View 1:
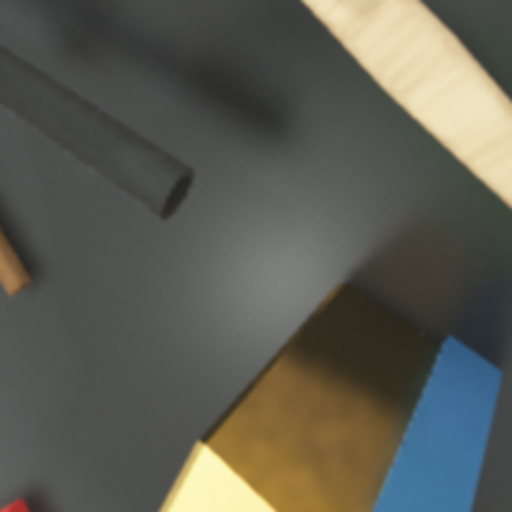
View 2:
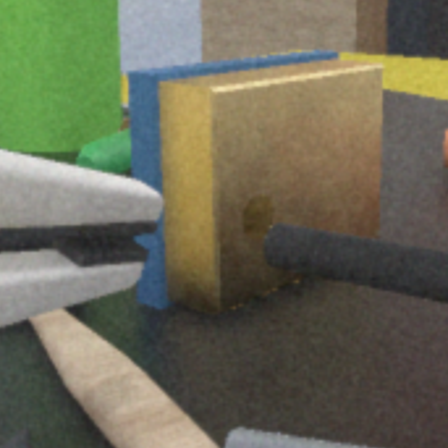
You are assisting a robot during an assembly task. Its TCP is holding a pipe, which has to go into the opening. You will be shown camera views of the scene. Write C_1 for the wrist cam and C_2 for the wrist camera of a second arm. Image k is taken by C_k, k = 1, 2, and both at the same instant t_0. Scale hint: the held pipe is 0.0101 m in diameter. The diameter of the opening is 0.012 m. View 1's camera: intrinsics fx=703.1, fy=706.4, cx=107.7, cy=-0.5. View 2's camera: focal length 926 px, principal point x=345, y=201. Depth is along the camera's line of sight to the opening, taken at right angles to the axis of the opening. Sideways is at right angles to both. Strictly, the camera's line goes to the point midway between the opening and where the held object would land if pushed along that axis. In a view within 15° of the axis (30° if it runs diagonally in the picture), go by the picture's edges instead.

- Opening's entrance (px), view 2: x=258, y=217
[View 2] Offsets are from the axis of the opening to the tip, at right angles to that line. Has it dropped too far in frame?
Yes
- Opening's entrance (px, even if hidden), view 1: x=258, y=399
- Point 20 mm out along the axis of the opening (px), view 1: x=162, y=316
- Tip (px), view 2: x=277, y=245
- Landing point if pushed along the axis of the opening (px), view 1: x=313, y=294
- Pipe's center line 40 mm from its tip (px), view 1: x=12, y=82
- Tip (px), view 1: x=177, y=194
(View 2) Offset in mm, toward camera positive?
22 mm
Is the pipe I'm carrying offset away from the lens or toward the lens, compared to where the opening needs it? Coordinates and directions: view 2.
It's offset toward the lens.
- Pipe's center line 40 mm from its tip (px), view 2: x=434, y=275
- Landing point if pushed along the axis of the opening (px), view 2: x=194, y=224
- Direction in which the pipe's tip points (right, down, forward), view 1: [0.77, 0.42, -0.49]
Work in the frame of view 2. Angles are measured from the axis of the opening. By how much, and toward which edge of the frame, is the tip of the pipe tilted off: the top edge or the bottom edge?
2° toward the bottom edge
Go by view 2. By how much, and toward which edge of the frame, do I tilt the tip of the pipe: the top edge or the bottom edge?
2° toward the top edge
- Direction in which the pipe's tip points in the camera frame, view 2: [-0.82, -0.12, 0.55]
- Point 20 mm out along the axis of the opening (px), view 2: x=319, y=231
